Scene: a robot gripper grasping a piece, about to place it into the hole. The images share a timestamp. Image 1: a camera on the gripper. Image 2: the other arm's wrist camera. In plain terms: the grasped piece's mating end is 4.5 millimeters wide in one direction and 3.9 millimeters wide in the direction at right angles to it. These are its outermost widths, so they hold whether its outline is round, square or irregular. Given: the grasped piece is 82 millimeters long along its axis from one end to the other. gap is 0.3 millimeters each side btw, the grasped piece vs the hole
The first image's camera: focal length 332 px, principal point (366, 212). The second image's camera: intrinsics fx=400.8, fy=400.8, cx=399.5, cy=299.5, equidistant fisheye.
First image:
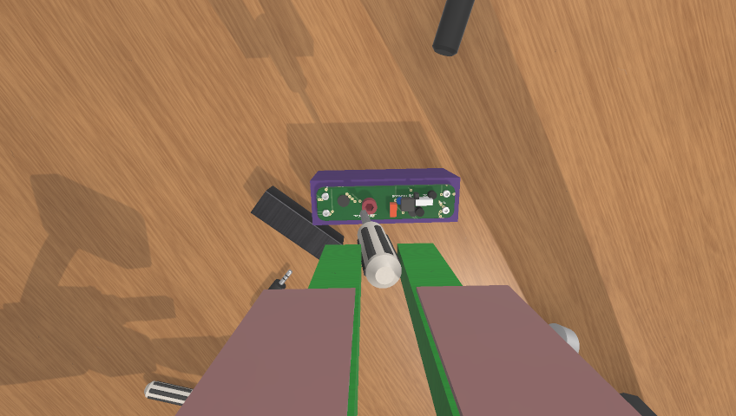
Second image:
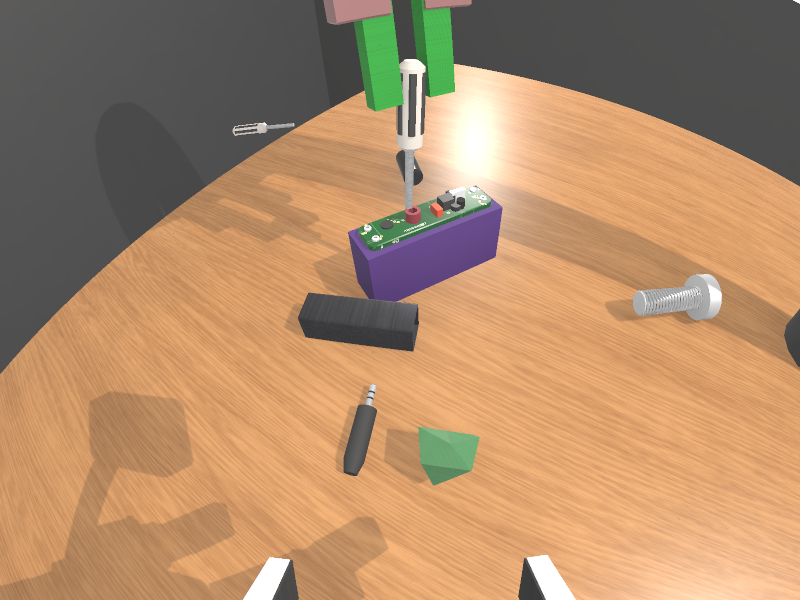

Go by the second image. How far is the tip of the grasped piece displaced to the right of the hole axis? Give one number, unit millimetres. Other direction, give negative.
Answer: -2.3

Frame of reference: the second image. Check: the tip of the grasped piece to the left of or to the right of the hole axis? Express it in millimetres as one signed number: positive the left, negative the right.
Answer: 2.3

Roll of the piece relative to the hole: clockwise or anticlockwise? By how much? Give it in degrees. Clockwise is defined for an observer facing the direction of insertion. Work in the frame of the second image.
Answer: Can't tell exactly from this view: somewhere between 9° clockwise and 22° anticlockwise. A closer look or another angle would help.

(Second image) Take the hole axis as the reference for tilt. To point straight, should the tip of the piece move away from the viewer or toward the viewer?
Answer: away

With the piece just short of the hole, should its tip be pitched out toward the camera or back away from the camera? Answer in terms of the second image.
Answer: Back away from the camera

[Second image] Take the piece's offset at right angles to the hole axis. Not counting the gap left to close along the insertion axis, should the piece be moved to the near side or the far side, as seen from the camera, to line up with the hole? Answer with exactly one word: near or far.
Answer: far

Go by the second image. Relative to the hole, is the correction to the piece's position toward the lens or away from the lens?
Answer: Away from the lens

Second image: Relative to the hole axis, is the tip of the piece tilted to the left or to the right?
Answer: Left

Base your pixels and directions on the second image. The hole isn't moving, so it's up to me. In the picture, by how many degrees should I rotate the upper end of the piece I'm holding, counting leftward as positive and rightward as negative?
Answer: 4°
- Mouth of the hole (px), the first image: (369, 207)
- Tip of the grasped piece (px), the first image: (363, 213)
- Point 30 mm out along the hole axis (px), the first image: (371, 222)
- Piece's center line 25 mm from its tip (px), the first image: (367, 226)
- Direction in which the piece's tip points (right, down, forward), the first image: [-0.10, -0.26, 0.96]
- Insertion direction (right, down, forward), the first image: [-0.02, -0.26, 0.96]
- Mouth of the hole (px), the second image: (412, 210)
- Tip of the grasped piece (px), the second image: (408, 207)
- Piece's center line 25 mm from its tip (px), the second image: (409, 167)
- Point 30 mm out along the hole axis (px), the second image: (410, 164)
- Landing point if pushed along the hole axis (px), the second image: (408, 214)
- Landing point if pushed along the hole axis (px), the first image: (363, 210)

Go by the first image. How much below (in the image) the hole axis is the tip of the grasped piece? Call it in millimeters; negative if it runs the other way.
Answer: 2.1

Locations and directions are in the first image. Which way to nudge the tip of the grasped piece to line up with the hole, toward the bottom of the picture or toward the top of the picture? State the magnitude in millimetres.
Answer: 2.1 mm up
